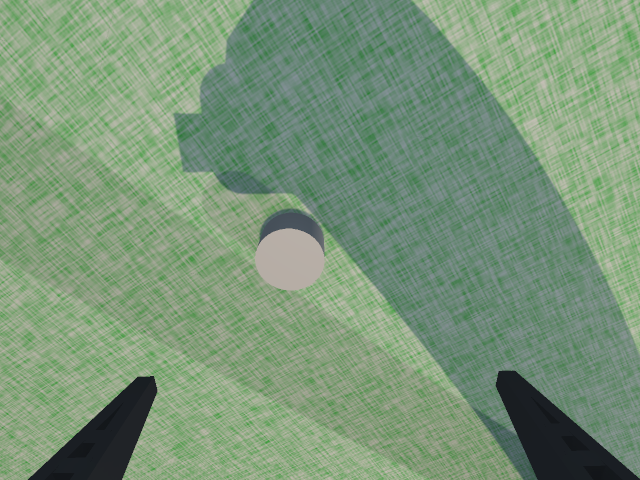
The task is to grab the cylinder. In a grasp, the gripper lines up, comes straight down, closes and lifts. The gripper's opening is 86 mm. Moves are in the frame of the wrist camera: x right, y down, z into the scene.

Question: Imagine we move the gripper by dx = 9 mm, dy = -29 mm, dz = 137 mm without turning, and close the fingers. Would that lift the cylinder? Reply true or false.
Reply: false
